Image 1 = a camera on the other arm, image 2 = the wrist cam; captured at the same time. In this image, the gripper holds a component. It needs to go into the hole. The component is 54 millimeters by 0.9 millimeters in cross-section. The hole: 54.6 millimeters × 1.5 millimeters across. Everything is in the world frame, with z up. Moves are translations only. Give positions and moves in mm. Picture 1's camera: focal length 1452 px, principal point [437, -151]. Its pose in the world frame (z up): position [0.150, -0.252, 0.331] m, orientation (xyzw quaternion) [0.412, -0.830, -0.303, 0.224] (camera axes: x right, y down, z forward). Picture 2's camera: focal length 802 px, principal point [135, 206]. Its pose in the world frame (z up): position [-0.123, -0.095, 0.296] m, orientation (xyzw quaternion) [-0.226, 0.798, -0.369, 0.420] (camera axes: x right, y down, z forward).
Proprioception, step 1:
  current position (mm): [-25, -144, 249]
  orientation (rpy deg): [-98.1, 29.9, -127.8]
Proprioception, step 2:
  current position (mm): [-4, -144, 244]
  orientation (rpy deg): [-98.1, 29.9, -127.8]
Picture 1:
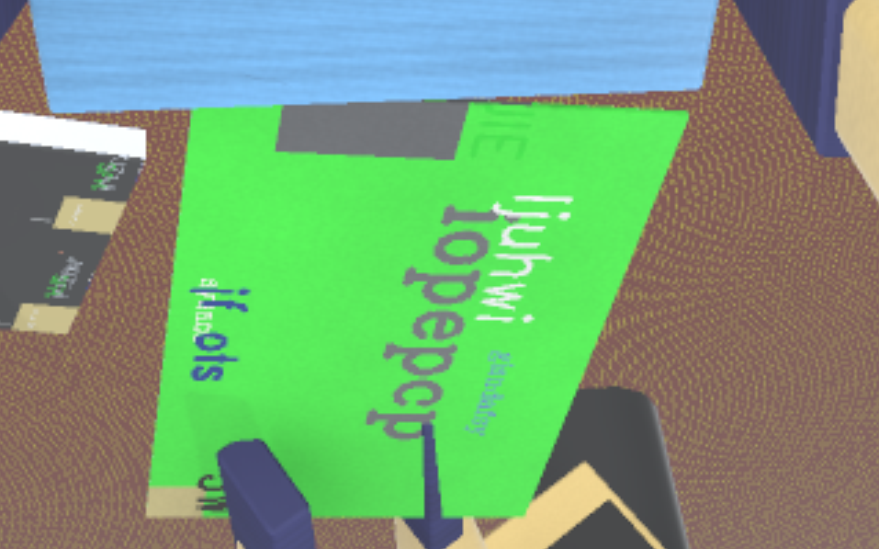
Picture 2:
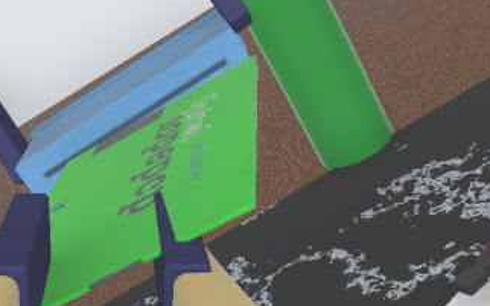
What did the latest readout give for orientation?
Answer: [-98.1, 29.9, -127.8]

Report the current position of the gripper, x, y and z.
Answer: [-4, -144, 244]
